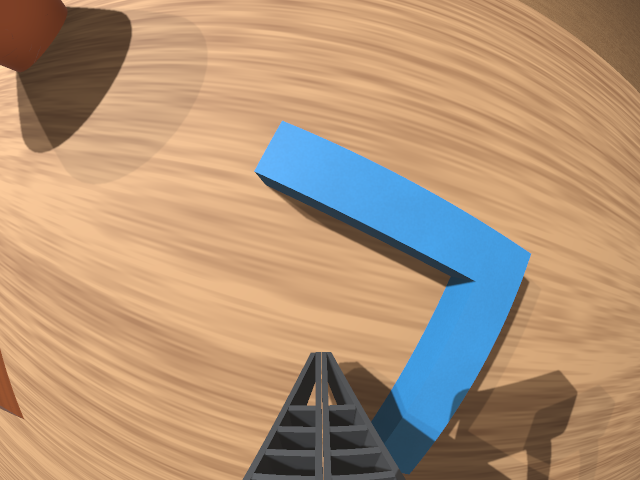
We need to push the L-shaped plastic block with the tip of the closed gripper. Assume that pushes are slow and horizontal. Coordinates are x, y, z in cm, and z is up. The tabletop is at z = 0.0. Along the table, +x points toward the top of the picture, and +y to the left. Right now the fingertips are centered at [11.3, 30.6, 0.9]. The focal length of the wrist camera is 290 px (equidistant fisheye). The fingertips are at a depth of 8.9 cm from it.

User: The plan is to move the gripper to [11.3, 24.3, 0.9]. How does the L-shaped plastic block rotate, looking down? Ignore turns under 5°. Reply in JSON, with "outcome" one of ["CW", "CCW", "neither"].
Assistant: {"outcome": "CCW"}
